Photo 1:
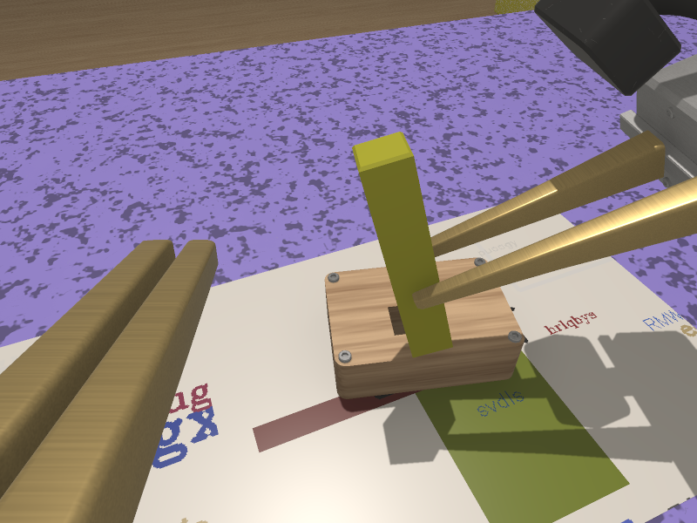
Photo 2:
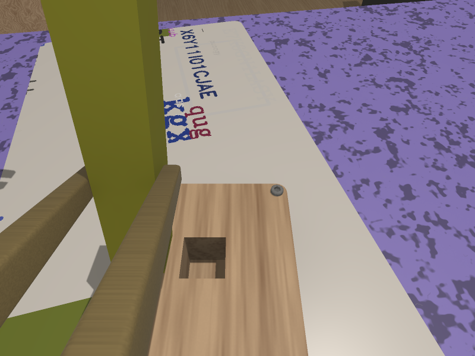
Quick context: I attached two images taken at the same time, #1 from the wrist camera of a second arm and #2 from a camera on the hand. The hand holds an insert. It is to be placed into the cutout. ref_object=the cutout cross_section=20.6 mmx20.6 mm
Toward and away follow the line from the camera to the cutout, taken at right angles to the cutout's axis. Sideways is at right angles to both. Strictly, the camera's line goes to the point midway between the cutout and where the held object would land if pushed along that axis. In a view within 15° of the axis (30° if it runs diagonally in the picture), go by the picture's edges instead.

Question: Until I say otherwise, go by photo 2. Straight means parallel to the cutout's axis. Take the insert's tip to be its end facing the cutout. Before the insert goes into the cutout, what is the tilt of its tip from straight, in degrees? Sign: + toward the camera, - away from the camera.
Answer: +10°

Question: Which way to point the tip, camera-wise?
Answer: Away from the camera.

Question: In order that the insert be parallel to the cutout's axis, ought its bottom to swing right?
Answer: yes

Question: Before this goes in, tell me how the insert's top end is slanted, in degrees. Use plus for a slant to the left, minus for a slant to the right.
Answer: -10°
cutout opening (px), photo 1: x=409, y=318
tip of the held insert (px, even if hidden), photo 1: x=428, y=338
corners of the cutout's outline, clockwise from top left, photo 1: x=387, y=307, x=422, y=303, x=431, y=331, x=394, y=335
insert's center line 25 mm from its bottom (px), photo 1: x=419, y=305
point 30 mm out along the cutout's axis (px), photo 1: x=412, y=281
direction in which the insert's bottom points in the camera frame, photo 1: [0.26, 0.74, 0.62]
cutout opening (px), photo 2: x=203, y=256
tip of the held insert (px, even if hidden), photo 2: x=145, y=253
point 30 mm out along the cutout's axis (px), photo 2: x=196, y=223
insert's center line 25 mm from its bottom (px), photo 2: x=138, y=211
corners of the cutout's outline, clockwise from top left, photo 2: x=184, y=237, x=226, y=237, x=224, y=278, x=178, y=278
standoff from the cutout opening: 11.8 mm
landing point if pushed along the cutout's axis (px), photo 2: x=151, y=265
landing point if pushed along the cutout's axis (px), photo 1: x=426, y=352

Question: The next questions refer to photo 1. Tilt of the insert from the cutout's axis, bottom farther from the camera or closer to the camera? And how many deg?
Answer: 0 deg

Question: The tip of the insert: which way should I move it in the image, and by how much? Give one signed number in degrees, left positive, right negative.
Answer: 14°

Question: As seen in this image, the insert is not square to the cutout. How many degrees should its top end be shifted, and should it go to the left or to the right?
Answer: 14 degrees, to the right
